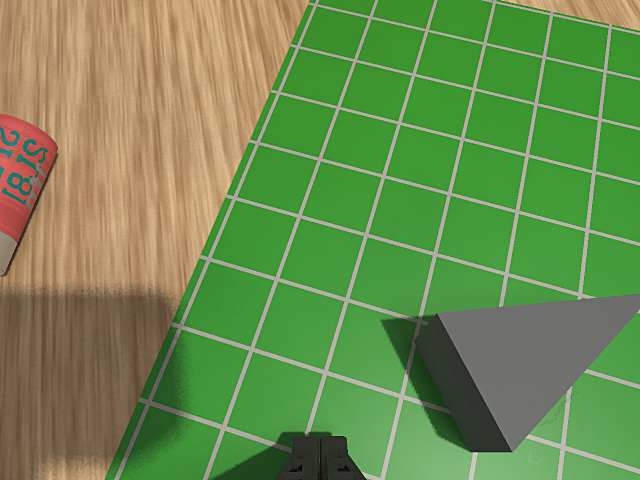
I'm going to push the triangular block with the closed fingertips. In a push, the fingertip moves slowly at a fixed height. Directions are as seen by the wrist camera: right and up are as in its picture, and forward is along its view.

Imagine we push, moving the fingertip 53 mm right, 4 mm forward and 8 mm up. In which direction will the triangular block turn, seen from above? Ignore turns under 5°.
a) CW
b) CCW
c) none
b
